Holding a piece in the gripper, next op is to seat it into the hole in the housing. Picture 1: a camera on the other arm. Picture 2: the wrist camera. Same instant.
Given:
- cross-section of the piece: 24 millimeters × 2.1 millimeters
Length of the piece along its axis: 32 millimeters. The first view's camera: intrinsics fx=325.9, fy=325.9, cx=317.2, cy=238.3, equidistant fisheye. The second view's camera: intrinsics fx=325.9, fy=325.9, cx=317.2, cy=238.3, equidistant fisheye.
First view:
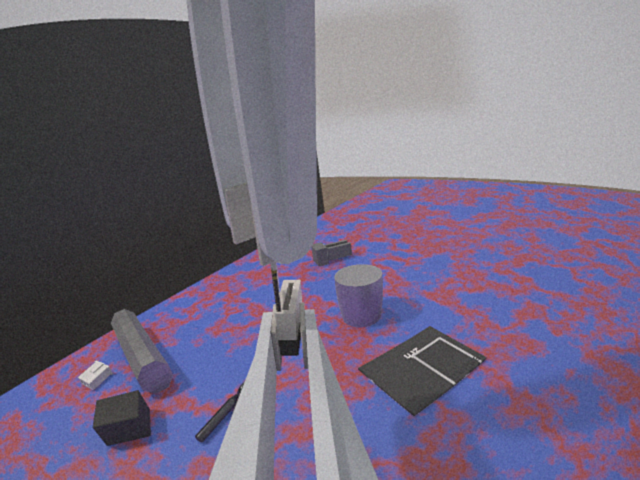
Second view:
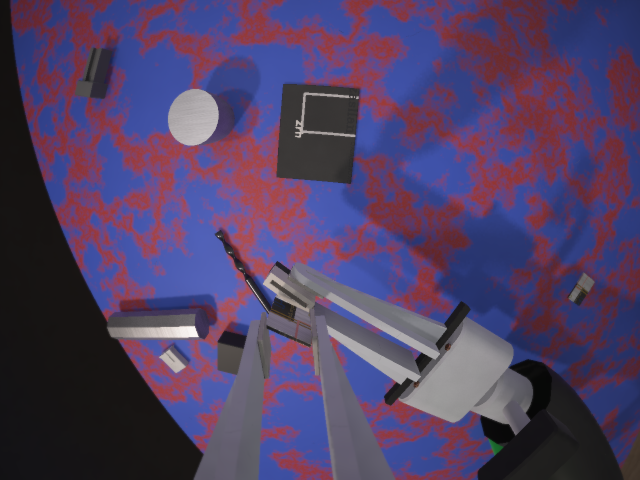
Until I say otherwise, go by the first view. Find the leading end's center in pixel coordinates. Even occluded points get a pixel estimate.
(277, 297)

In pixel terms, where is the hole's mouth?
(288, 295)

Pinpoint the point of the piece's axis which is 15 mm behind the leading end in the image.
(274, 265)

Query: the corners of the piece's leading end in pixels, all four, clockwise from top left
(274, 284), (279, 284), (281, 311), (276, 312)

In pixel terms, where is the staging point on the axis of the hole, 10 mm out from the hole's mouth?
(286, 275)

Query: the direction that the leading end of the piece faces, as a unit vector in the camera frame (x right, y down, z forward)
[0.05, 0.93, 0.35]

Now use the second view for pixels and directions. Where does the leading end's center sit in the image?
(294, 307)

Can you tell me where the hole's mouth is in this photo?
(288, 294)

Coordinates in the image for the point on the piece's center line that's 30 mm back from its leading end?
(288, 334)

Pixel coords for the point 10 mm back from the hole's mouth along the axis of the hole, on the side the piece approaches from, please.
(286, 301)

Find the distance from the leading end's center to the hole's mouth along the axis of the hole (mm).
2.8 mm

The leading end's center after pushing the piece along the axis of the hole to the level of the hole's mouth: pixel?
(294, 305)

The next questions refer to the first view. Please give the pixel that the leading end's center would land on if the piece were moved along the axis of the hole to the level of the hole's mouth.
(278, 302)

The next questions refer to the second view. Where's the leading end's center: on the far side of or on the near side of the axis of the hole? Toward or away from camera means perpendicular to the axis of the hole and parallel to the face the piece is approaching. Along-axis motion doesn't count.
Far side

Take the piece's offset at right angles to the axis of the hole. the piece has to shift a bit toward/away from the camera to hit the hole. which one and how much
toward, 5.7 mm

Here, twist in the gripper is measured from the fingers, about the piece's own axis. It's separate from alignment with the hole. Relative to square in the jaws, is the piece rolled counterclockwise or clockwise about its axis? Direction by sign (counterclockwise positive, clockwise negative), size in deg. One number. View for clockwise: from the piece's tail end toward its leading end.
-30

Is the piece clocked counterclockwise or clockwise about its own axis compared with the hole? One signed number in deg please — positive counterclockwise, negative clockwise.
11

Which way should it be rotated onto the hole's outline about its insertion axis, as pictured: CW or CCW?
CW

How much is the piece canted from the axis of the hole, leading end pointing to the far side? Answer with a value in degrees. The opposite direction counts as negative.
0

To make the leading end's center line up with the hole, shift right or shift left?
Left

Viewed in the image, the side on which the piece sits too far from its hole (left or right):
Right
